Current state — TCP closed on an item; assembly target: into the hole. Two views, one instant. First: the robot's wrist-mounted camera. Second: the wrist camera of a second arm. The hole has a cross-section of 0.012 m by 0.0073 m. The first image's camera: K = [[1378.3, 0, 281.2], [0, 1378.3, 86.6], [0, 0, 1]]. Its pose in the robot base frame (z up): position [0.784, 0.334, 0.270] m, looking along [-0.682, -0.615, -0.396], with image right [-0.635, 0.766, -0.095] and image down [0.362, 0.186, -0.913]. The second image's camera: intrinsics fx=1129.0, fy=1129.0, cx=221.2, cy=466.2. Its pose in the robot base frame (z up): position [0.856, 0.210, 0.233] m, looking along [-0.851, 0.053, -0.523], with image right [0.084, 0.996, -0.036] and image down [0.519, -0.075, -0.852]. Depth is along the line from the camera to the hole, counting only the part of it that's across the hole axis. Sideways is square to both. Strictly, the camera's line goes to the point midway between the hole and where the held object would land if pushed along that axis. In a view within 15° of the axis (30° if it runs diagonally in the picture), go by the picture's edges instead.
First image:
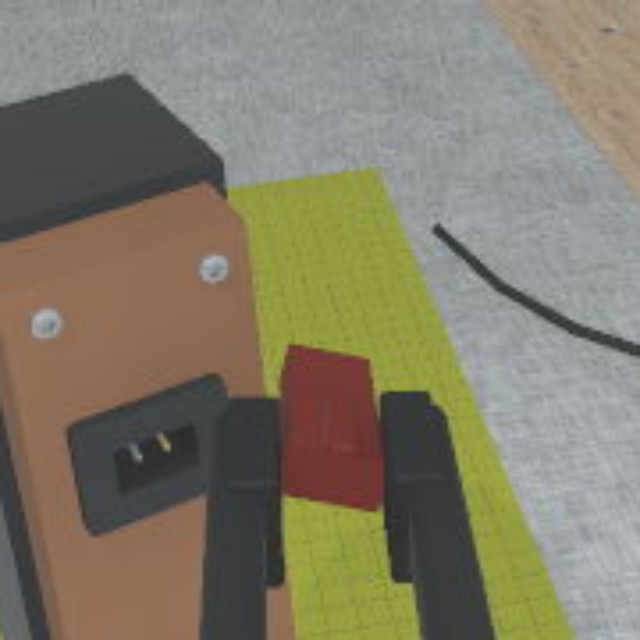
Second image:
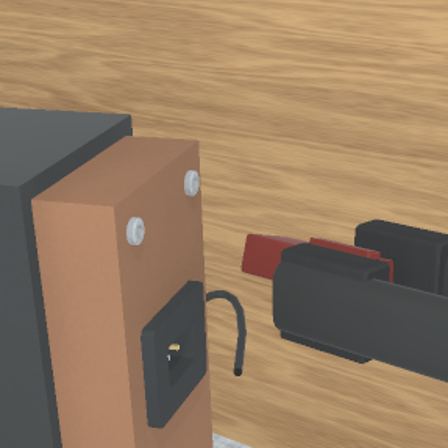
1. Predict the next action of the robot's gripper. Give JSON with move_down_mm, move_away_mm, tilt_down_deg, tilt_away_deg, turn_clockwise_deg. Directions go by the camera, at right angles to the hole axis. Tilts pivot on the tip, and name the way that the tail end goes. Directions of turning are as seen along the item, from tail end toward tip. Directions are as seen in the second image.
{"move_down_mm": 18.3, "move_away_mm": -16.7, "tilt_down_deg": -8, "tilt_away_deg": 24, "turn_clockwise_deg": -19}
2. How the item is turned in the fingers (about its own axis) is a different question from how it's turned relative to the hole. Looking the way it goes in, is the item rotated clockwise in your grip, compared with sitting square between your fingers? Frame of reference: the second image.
Yes
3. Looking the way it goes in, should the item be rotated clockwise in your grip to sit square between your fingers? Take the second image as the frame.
No
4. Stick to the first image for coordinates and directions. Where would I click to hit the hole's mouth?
(157, 458)
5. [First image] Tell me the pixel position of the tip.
(324, 370)
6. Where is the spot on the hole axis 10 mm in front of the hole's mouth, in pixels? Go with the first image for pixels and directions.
(185, 500)
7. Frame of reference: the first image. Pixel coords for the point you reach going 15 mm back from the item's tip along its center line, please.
(329, 436)
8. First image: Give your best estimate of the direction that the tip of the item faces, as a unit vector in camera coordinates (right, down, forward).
[-0.02, -0.36, 0.93]
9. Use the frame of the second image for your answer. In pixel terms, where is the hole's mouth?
(182, 353)
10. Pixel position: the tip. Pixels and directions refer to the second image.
(264, 253)
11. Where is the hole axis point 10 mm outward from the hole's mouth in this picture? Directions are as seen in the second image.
(239, 360)
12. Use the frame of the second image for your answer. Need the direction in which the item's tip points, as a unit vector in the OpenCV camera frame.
[-0.71, -0.31, 0.63]
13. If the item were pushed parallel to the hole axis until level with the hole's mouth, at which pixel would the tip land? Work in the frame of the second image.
(225, 250)
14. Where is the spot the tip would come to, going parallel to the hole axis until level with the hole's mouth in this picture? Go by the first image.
(300, 345)
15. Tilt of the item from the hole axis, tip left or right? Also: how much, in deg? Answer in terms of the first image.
21.5° right
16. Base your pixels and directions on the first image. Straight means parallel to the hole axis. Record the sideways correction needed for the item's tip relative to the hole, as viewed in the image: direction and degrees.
Left, 21.5°
